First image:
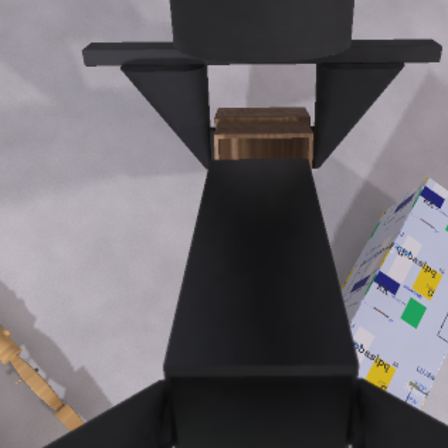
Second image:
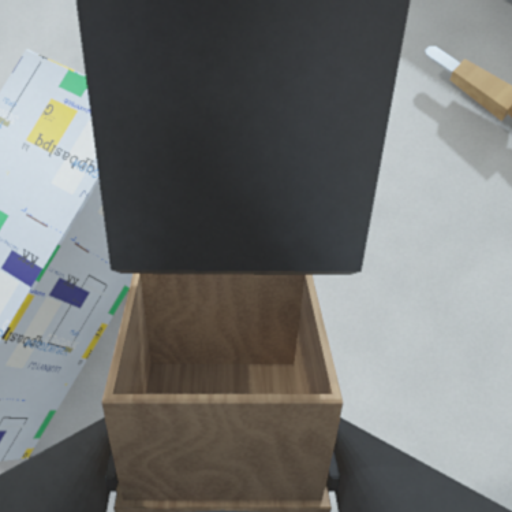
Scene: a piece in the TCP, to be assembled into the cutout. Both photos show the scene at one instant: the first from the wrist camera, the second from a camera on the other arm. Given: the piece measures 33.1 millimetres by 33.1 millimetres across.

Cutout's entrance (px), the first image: [263, 183]
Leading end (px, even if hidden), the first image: [259, 203]
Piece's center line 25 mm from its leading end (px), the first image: [260, 234]
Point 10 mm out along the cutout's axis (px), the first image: [264, 190]
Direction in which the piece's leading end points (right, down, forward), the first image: [0.00, -0.55, 0.84]
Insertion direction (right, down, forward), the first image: [-0.01, -0.47, 0.88]
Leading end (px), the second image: [233, 228]
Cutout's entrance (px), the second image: [222, 324]
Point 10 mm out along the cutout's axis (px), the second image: [222, 277]
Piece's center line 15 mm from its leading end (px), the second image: [235, 130]
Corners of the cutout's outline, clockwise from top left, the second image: [139, 272], [305, 272], [332, 393], [112, 393]
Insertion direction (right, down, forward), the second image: [0.00, 0.77, 0.63]
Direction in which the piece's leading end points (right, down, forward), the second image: [-0.01, 0.83, 0.56]
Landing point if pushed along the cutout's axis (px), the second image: [232, 316]
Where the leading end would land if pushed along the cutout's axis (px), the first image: [259, 189]

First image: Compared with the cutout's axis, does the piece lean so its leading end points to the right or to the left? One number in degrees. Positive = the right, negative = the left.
0.6

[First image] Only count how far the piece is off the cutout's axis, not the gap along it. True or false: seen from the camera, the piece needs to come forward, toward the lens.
True

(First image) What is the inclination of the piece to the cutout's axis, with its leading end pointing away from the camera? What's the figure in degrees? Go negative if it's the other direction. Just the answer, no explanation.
-4.9

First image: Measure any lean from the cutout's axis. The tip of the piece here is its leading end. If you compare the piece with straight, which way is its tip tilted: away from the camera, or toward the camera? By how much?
Toward the camera, 4.9 degrees
